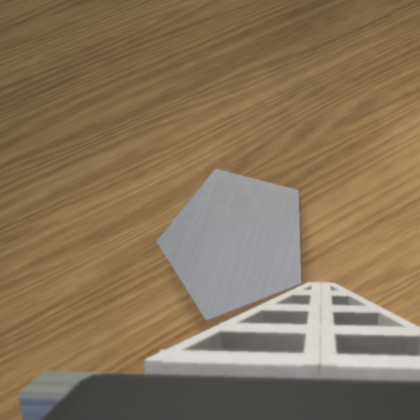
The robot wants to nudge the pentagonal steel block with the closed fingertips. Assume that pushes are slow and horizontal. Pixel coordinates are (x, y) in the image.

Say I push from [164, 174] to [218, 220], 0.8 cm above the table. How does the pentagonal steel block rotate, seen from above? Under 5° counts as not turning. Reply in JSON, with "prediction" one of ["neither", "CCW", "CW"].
{"prediction": "neither"}
